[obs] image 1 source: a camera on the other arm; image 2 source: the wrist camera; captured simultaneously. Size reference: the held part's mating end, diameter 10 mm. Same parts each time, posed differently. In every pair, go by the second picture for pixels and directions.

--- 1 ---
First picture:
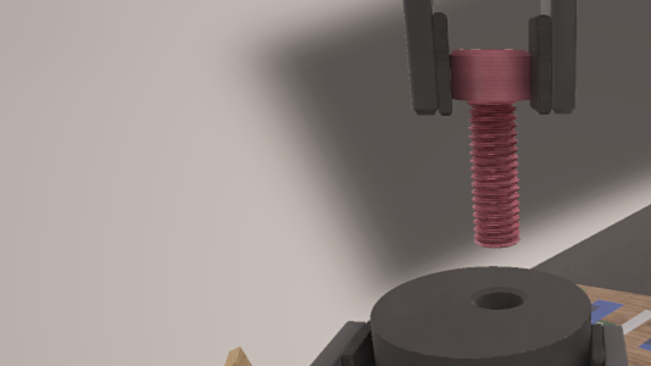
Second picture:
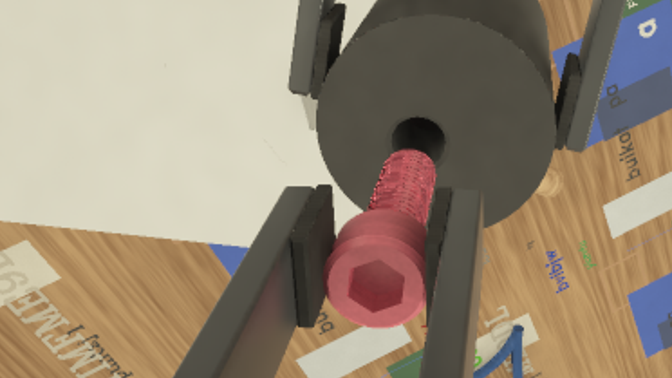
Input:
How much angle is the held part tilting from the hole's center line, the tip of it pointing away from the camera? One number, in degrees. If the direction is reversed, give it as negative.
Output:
0
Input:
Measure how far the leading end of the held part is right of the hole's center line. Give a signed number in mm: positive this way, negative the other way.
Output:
0
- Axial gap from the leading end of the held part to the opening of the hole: 13 mm

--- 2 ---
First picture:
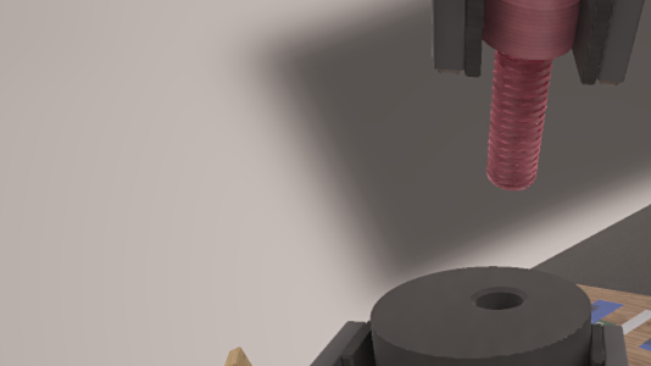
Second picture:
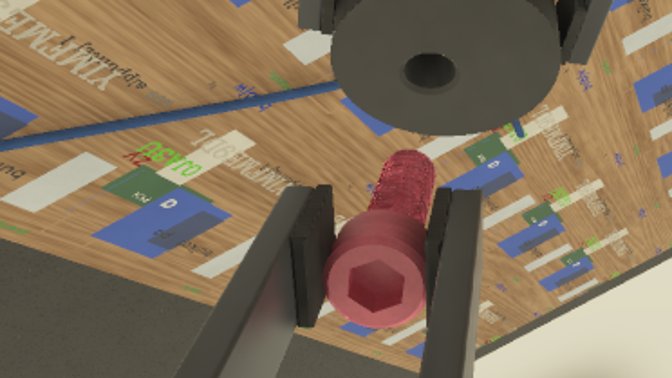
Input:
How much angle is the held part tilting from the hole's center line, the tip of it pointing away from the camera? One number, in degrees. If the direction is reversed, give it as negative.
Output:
28
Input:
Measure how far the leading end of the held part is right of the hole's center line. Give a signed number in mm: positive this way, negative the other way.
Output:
-3
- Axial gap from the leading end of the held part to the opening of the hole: 28 mm

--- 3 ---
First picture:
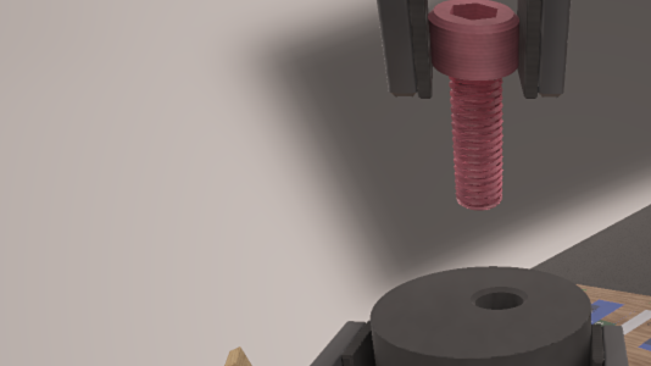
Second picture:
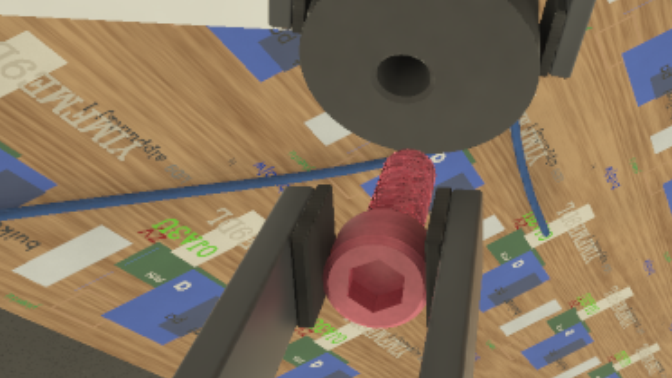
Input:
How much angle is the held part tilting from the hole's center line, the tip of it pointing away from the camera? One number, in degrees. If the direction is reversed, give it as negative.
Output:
20
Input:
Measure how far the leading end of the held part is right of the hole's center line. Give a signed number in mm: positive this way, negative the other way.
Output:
4
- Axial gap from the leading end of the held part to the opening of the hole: 22 mm

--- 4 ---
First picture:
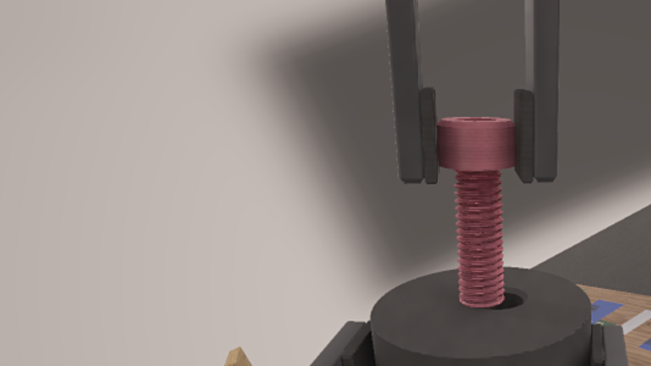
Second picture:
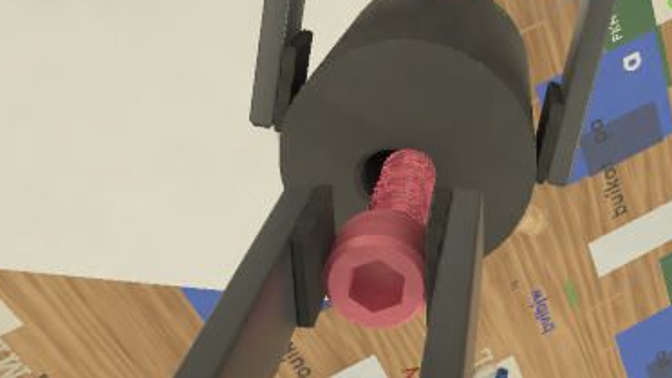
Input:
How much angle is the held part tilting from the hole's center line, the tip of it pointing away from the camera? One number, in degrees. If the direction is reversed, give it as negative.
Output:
-3
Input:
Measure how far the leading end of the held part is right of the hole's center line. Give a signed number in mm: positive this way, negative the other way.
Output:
3
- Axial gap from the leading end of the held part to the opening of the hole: 0 mm

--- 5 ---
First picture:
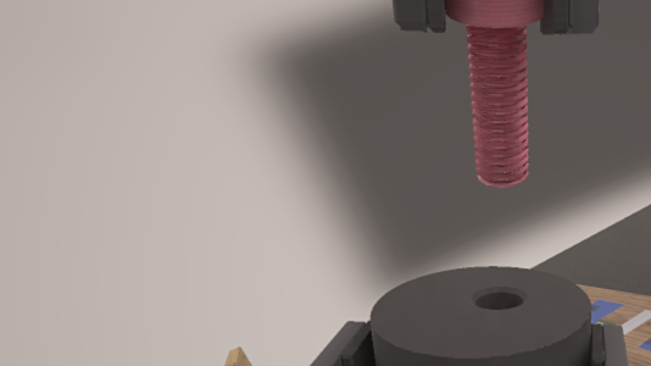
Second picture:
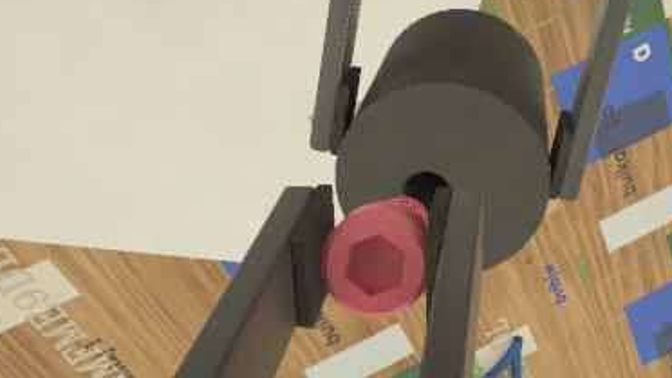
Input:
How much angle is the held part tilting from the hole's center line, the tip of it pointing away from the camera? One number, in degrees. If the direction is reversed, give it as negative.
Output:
19
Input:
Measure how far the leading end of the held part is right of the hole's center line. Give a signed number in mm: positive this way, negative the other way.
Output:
-3
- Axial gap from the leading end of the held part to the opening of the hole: 29 mm

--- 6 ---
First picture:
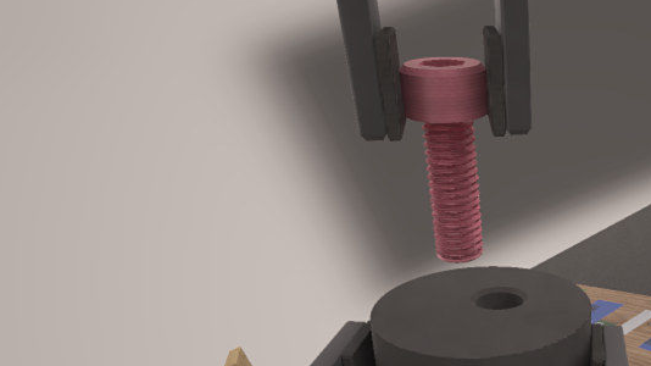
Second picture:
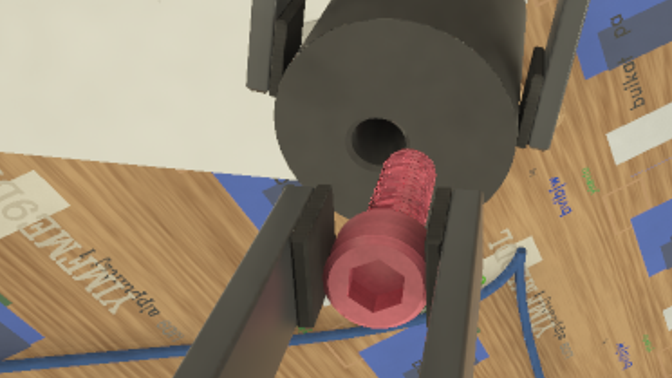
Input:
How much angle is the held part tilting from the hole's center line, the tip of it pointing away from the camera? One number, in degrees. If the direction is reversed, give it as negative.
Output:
7
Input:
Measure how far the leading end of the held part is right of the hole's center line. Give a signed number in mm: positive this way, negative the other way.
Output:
7
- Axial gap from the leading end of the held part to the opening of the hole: 11 mm
